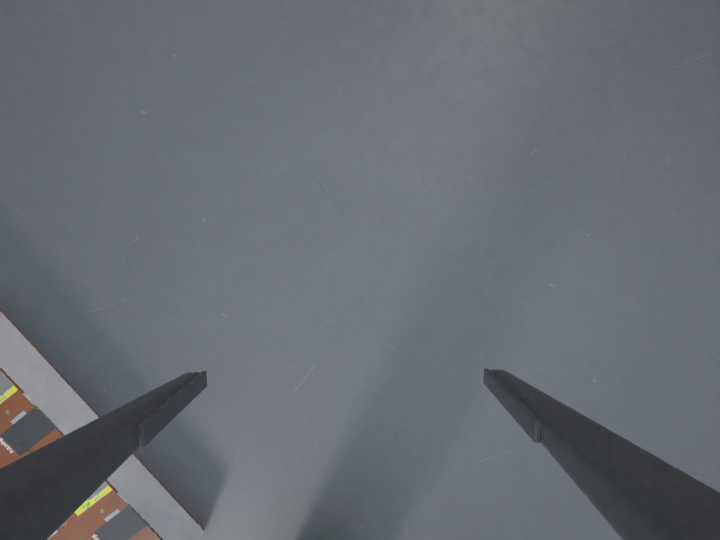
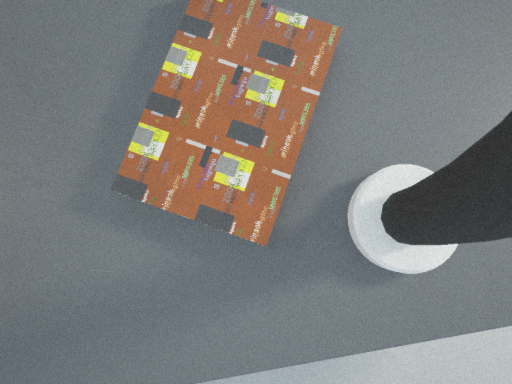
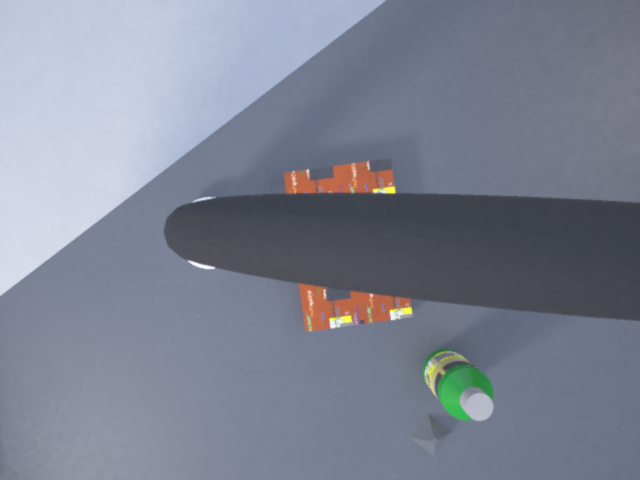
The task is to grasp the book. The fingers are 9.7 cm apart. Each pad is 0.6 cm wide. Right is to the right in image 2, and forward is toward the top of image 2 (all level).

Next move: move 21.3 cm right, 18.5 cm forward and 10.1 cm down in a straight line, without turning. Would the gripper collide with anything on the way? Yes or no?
Yes
